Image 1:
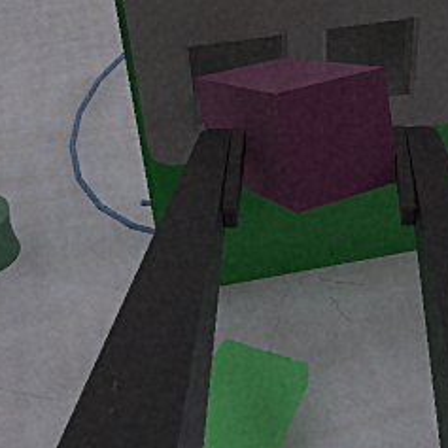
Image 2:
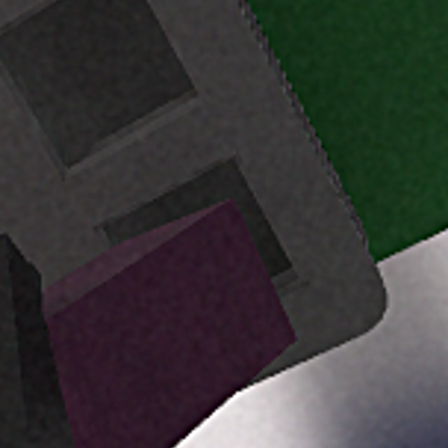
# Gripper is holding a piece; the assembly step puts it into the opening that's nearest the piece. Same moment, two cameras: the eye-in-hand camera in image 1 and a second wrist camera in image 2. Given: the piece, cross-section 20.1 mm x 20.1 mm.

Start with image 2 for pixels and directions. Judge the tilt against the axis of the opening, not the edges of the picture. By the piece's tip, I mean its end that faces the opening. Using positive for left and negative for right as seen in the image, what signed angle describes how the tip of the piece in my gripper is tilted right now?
-30°

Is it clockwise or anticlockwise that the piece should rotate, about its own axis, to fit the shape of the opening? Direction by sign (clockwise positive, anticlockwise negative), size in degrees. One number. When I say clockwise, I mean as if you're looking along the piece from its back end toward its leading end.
0

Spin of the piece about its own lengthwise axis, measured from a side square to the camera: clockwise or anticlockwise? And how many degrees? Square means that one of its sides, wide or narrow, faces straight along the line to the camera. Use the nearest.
Clockwise, 14°
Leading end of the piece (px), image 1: [248, 114]
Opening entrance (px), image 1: [239, 83]
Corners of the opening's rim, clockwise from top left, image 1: [188, 49], [282, 37], [285, 114], [197, 127]
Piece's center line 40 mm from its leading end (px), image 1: [334, 137]
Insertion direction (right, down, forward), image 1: [-0.24, -0.59, 0.77]
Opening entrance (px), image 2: [200, 255]
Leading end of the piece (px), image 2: [203, 290]
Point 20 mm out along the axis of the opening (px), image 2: [204, 315]
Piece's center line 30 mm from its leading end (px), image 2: [80, 380]
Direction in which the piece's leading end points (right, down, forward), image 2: [0.62, -0.41, 0.67]
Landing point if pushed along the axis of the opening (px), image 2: [200, 255]
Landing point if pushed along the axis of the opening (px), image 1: [239, 83]
